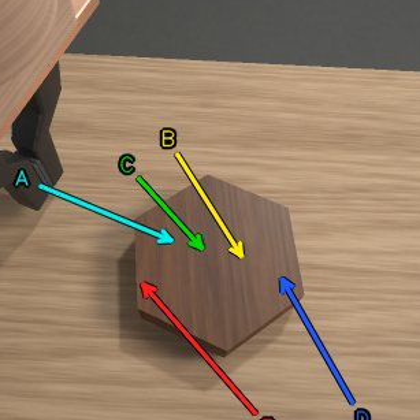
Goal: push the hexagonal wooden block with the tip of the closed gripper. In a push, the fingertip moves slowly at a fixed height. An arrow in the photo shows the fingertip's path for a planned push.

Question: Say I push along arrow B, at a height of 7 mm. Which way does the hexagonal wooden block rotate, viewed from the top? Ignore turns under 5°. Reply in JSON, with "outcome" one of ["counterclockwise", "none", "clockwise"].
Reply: {"outcome": "clockwise"}
